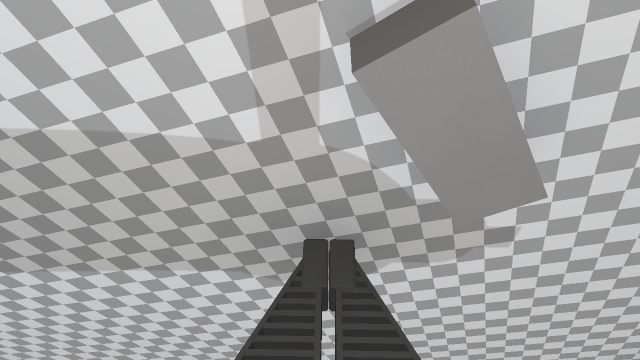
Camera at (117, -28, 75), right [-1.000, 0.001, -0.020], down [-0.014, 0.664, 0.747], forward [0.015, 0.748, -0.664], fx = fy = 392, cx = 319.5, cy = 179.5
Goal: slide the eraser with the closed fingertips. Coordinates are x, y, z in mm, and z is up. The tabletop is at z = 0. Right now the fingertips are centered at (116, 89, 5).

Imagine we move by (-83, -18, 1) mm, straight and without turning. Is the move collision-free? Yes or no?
Yes

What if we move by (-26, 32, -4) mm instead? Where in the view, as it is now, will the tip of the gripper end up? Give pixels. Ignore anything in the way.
(390, 288)
